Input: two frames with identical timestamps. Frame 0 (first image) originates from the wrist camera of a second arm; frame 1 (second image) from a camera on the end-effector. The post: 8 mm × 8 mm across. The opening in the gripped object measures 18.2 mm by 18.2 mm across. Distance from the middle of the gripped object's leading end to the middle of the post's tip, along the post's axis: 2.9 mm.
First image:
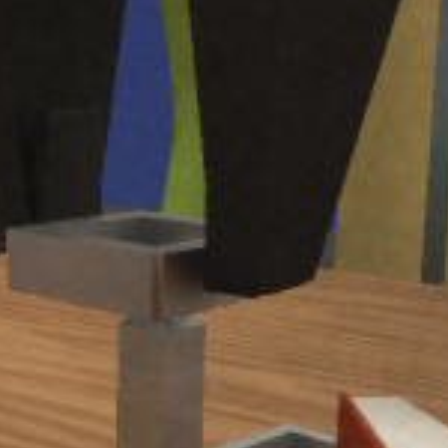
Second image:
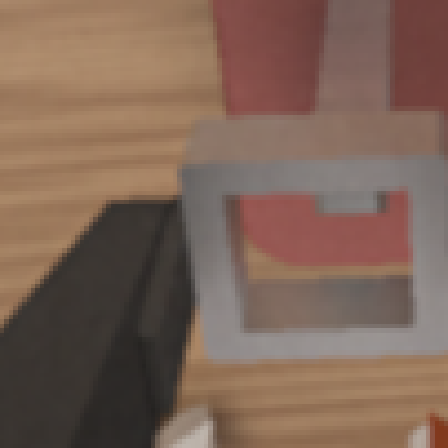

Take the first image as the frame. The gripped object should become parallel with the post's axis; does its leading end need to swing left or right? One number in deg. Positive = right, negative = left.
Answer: 0

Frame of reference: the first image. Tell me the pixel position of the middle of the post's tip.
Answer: (161, 315)

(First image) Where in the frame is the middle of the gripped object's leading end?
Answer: (146, 290)

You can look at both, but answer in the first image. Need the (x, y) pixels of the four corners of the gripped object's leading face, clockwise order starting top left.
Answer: (2, 289), (139, 264), (290, 291), (156, 323)

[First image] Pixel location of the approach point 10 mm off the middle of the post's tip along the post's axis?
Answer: (163, 237)

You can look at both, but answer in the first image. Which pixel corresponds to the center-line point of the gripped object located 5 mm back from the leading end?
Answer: (147, 252)

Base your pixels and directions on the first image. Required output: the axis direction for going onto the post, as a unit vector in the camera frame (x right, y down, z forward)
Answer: [-0.01, 0.97, 0.22]

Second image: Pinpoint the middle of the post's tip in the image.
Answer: (348, 191)

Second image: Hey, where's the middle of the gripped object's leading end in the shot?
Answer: (326, 213)

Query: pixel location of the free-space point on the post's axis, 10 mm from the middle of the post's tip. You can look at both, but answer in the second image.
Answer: (344, 254)

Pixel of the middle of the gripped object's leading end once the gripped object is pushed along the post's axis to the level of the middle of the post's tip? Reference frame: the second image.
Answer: (328, 195)

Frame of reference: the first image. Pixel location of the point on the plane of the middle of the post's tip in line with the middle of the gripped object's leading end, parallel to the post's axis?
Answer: (146, 312)

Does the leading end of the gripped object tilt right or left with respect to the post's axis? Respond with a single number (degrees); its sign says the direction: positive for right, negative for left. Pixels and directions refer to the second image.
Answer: 0
